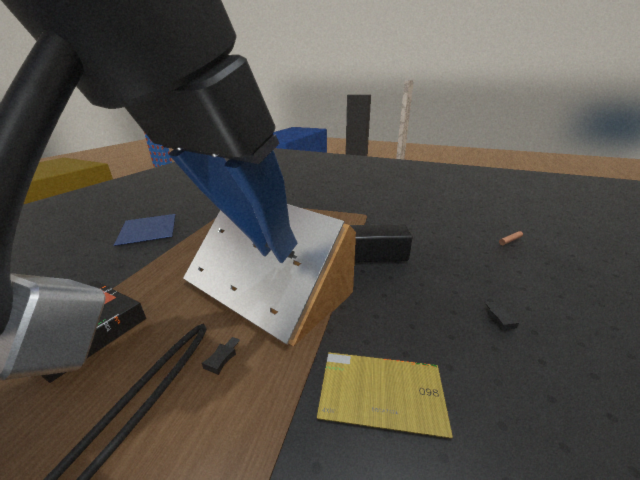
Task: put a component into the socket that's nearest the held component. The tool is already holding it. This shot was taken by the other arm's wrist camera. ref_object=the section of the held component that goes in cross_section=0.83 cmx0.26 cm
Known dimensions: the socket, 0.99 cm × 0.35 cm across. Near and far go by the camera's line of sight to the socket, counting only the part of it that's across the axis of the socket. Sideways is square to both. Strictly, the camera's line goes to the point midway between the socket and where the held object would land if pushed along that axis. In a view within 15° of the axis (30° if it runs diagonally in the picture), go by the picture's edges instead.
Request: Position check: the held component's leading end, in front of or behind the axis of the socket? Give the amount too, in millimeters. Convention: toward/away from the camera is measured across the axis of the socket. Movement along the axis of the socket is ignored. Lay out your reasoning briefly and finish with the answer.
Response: Tip at [293, 256], socket at [296, 263]
Gap along the axis ≈ 3.3 mm
Pushed straight in, it lands at [295, 257]
Its miss has a component of 3.5 px away from the viewer
Scale that way ≈ 0.9 px/mm
Offset = 3.5 / 0.9 = 3.9 mm
Final answer: Behind, 3.9 mm
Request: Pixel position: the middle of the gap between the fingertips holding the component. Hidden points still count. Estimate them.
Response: [280, 249]
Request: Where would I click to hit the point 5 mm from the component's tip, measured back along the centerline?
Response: [290, 255]
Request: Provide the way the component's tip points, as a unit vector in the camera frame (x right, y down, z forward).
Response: [0.42, 0.35, 0.84]
